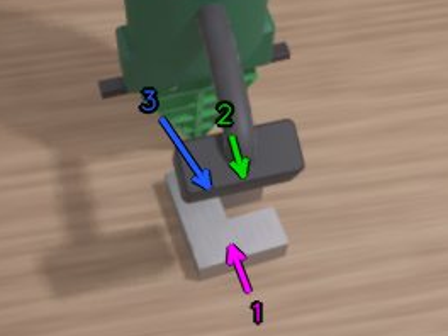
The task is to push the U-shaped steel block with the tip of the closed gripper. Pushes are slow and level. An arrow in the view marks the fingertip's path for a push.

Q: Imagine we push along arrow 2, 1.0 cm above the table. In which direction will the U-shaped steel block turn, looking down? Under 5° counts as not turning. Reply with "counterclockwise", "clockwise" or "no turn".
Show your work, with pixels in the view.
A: The push goes from (232, 137) to (243, 174).
In the view, it goes mostly down.
The center of mass is at (222, 215).
The push's line passes right of the center of mass.
Pushing down, right of the center of mass, turns it clockwise.
Answer: clockwise
